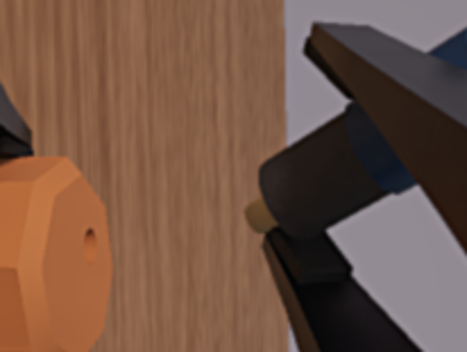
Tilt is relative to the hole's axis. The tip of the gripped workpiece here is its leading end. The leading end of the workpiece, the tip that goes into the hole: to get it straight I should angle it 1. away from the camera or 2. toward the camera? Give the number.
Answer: 2
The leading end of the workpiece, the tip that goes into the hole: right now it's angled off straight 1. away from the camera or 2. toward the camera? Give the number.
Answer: 1
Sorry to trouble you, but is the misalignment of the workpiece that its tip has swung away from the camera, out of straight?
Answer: Yes
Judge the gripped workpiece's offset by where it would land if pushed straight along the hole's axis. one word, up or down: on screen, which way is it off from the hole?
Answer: up
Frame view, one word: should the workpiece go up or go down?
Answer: down
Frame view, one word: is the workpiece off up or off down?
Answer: up
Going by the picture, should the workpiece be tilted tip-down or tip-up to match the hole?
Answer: tip-up
